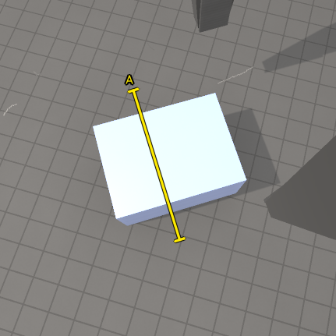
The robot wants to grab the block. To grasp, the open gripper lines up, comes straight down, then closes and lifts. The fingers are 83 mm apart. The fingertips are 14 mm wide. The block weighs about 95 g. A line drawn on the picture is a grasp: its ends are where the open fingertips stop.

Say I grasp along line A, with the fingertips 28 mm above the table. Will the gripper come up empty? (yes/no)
no
